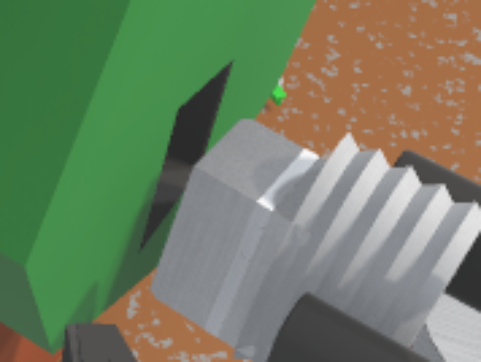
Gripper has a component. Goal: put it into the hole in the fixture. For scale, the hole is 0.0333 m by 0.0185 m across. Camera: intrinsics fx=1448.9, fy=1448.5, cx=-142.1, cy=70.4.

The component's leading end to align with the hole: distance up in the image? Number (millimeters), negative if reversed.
6.0

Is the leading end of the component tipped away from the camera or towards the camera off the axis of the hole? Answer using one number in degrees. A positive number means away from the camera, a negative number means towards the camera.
-1

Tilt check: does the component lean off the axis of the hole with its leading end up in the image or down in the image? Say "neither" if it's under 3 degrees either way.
neither

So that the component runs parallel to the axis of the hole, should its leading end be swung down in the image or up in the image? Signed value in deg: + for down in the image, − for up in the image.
2

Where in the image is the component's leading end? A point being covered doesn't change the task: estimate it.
(197, 198)

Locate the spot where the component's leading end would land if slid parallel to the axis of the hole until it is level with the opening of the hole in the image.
(172, 184)

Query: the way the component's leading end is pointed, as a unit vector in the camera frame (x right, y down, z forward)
[-0.78, -0.49, 0.40]

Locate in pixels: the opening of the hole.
(187, 150)

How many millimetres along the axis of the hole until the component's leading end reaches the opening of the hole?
4.6 mm
